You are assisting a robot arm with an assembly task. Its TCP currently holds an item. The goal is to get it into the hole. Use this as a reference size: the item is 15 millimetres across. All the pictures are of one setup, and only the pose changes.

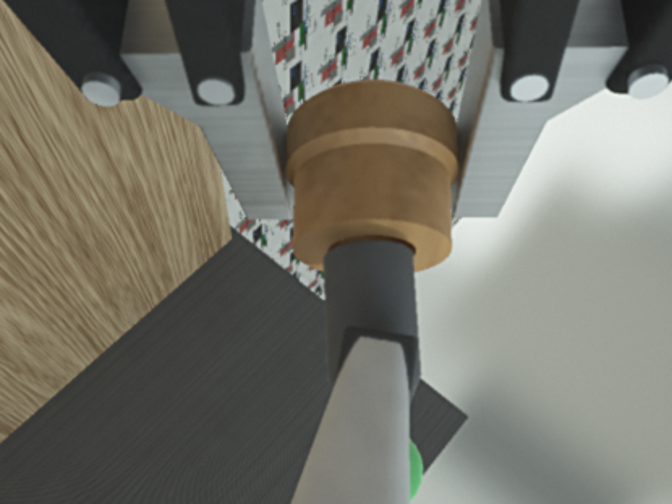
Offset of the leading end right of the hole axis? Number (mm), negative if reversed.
-0.7

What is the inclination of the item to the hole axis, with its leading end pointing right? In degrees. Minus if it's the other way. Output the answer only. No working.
-3

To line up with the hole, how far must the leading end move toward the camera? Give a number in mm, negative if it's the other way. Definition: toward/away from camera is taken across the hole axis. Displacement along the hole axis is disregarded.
-3.7

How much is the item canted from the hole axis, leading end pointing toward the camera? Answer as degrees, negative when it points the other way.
+1

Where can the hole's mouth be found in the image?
(372, 252)

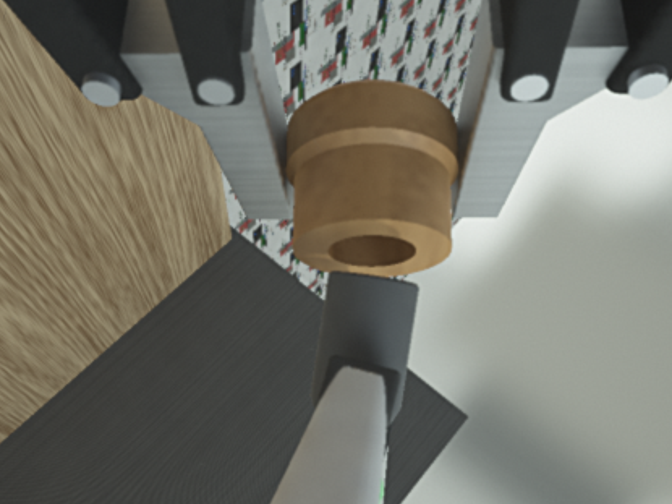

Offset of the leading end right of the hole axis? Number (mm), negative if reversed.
+0.3

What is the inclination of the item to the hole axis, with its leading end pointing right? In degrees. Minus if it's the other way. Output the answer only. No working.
+9

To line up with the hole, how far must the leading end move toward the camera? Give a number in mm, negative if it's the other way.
-5.0

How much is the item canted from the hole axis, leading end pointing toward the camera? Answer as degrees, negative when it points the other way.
+15

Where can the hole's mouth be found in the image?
(372, 252)

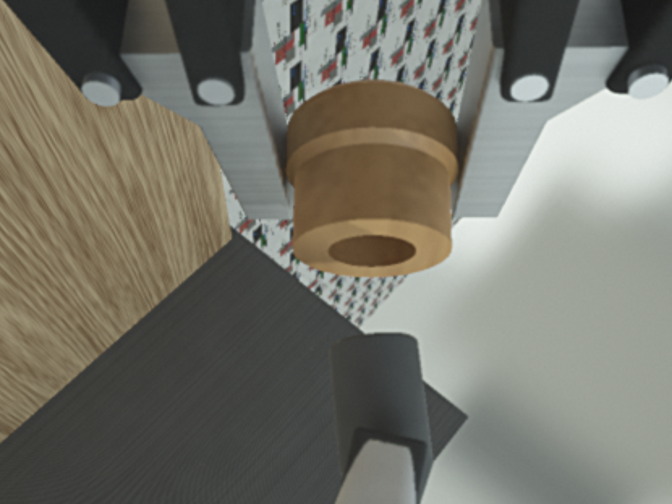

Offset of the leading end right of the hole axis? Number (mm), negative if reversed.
+0.1

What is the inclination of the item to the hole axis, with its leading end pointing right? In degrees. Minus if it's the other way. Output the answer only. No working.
-6

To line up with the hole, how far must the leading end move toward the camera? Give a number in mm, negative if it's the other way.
0.0

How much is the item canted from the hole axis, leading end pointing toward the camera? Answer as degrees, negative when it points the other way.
-2

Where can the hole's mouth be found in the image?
(372, 252)

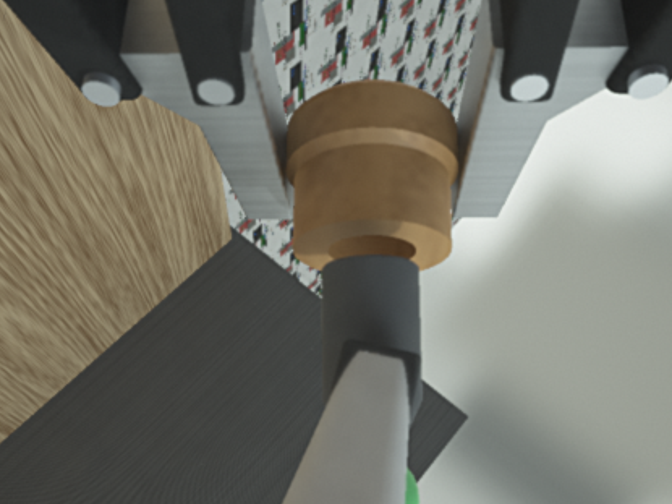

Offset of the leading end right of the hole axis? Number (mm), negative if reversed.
-0.3

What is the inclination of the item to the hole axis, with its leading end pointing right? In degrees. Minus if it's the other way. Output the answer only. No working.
-1

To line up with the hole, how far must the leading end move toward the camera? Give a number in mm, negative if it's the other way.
-10.4

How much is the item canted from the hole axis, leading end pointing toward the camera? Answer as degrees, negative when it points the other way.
+5

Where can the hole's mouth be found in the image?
(372, 252)

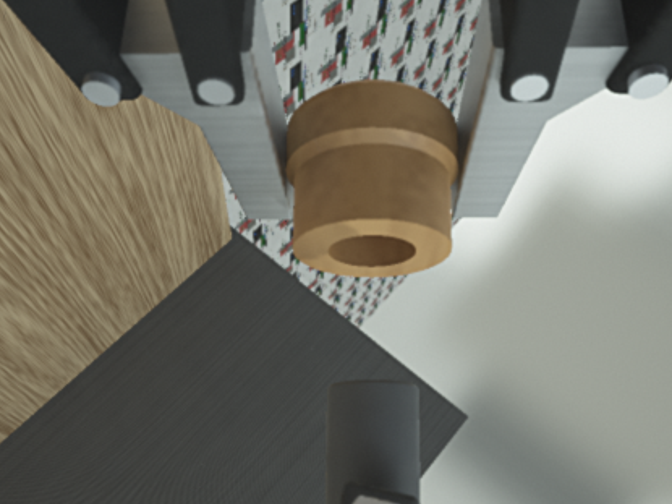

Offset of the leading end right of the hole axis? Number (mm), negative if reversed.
0.0

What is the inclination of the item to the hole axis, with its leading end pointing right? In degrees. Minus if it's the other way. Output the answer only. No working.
0

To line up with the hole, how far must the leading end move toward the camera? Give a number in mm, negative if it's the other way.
0.0

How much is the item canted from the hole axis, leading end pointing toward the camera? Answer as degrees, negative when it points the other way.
0

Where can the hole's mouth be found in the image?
(372, 252)

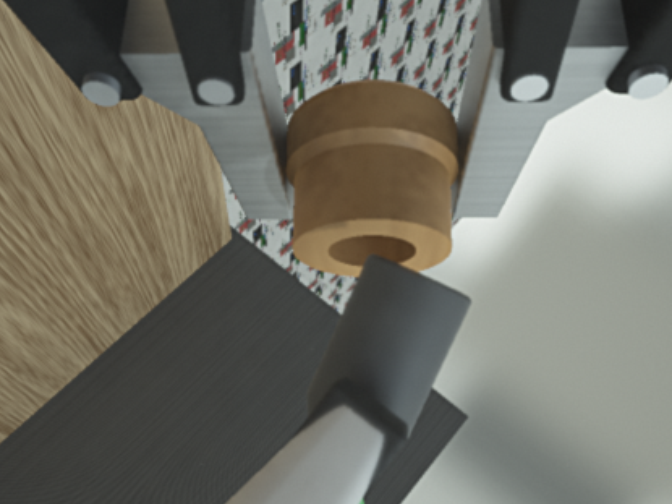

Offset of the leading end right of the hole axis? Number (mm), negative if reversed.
+7.2

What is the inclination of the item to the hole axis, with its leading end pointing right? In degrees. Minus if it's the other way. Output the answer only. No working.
+25

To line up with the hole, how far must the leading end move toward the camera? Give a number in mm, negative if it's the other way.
-22.2

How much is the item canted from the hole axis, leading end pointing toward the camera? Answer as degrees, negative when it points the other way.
+18

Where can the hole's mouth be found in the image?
(372, 252)

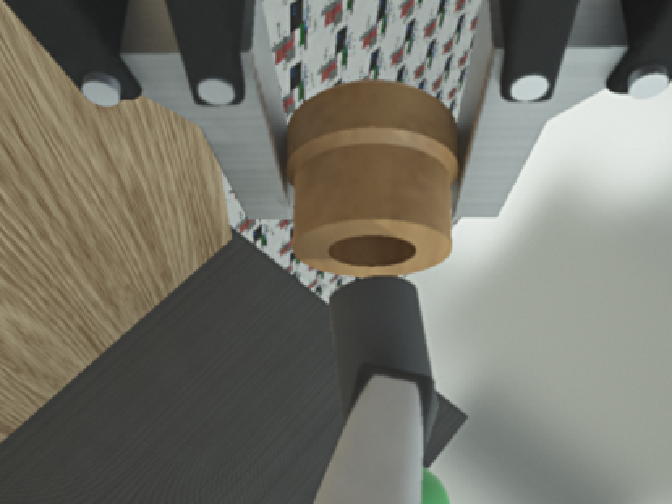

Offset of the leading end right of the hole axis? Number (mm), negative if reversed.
+0.1

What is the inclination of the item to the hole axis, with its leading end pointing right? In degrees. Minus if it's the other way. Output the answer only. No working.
-7

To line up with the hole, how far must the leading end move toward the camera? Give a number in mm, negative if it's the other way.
-1.7

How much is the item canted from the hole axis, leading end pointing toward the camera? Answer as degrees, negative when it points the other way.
-9

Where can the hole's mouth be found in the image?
(372, 252)

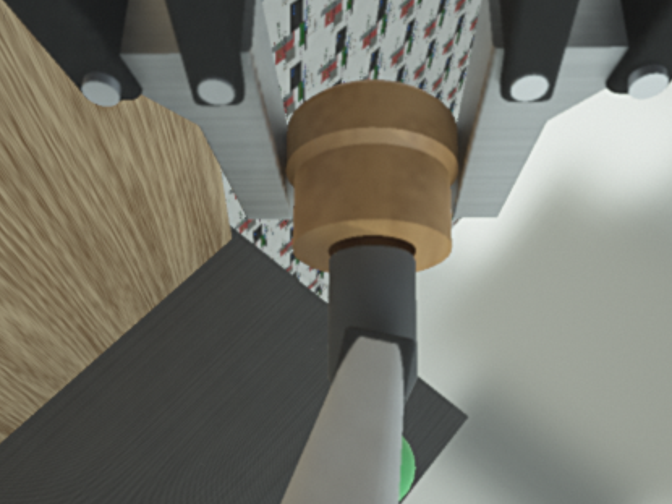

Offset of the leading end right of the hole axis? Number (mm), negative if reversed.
0.0

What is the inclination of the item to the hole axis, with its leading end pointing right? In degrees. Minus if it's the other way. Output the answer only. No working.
0

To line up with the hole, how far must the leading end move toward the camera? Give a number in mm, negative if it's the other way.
0.0

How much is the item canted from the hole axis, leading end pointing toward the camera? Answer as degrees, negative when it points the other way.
0

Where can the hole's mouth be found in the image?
(372, 252)
